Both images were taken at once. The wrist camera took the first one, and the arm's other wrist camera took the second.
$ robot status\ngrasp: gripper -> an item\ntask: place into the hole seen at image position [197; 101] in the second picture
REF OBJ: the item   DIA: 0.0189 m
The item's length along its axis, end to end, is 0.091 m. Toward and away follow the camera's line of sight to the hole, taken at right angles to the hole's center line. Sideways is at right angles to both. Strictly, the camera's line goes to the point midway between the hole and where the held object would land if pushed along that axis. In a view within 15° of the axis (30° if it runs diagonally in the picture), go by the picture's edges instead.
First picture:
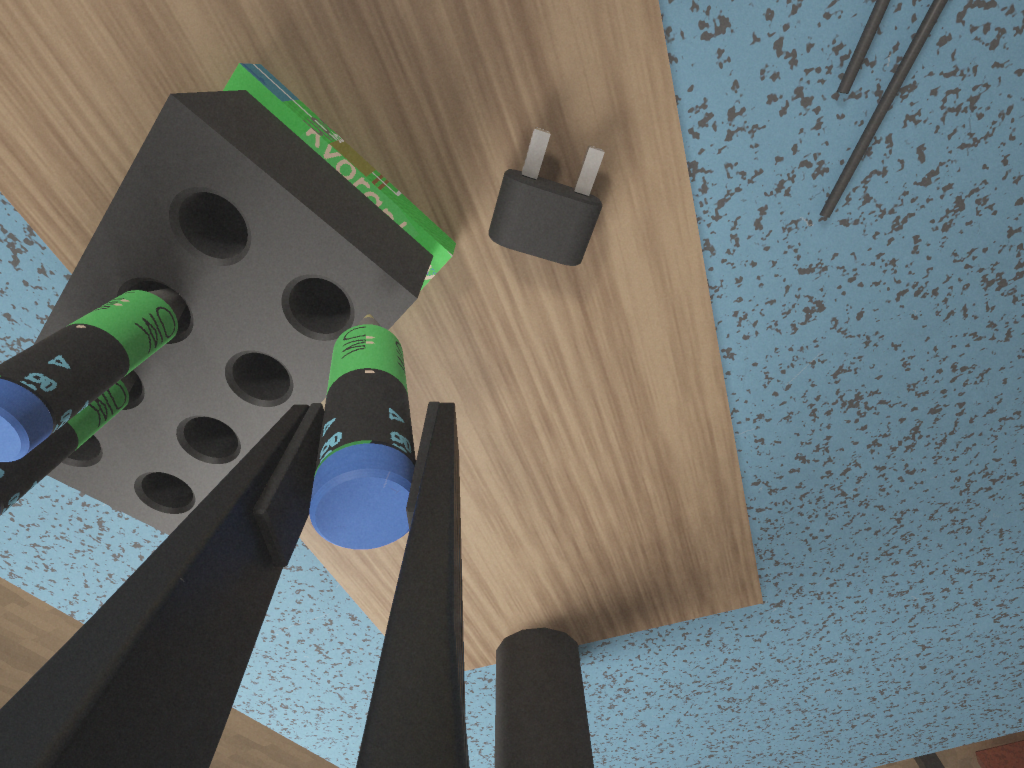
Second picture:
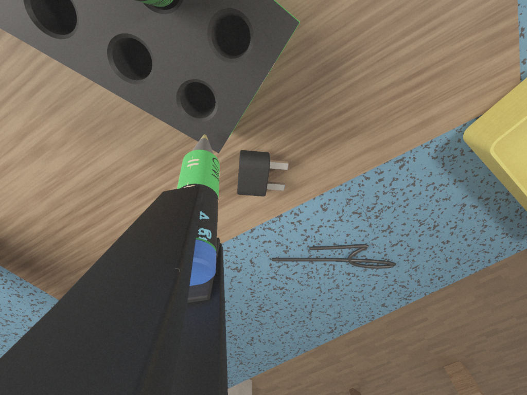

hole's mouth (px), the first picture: (318, 308)
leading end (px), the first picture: (369, 316)
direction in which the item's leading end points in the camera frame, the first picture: [-0.23, -0.49, 0.84]
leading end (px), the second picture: (204, 135)
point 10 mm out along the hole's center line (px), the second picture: (194, 105)
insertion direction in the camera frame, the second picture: [-0.04, -0.54, 0.84]
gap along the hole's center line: 7 mm
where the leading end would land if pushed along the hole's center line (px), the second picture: (206, 132)
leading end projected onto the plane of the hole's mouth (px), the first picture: (373, 308)
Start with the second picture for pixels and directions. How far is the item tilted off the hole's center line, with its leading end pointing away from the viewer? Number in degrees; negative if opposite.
-8
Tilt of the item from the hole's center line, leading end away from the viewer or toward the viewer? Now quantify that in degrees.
toward, 8 deg
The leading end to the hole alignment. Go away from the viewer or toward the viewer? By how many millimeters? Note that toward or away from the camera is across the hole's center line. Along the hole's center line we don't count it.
toward, 13 mm
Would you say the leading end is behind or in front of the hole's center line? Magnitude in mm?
behind, 13 mm
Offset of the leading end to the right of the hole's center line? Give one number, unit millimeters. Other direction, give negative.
13
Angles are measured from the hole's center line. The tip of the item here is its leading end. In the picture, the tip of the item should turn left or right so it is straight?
right
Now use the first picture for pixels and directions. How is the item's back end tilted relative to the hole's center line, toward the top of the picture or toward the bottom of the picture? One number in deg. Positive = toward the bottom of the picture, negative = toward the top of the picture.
-1
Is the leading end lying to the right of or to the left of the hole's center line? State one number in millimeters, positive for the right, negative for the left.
19
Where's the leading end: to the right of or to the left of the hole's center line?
right
